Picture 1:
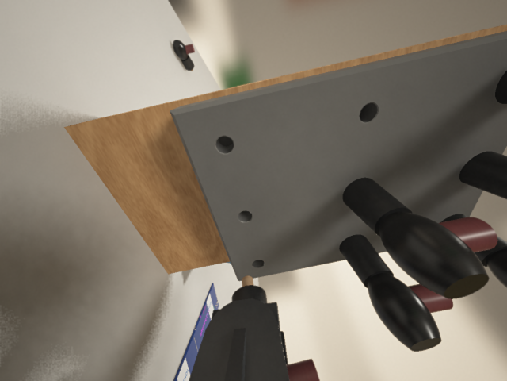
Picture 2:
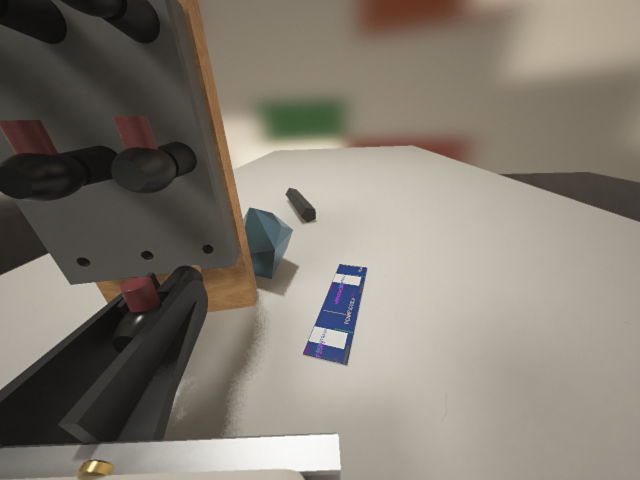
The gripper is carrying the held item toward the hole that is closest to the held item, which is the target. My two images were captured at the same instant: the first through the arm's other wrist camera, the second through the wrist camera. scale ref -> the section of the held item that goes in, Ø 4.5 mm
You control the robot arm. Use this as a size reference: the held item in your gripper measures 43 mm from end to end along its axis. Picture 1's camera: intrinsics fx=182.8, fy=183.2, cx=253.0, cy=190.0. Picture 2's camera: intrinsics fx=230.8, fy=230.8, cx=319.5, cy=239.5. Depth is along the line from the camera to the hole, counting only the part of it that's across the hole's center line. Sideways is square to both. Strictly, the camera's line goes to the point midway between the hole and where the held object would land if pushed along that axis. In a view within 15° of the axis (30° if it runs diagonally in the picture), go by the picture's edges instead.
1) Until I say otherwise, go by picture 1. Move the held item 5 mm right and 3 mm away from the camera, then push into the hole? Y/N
No. Tilt the held item's back end 2 degrees left and 7 degrees away from the camera, pivoting on its leading end. Then make that move, and slide it straight in.
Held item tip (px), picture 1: [247, 279]
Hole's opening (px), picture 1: [258, 264]
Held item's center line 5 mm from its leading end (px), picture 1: [248, 291]
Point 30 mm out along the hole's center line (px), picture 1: [269, 348]
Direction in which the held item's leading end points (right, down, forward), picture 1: [-0.11, -0.39, 0.92]
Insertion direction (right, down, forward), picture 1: [-0.08, -0.50, 0.86]
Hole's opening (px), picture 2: [207, 249]
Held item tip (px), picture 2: [196, 268]
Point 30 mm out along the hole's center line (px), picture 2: [185, 288]
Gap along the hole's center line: 9 mm
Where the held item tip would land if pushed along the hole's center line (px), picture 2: [202, 258]
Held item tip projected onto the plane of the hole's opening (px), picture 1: [246, 260]
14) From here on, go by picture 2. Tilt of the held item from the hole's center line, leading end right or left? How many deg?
7 degrees right
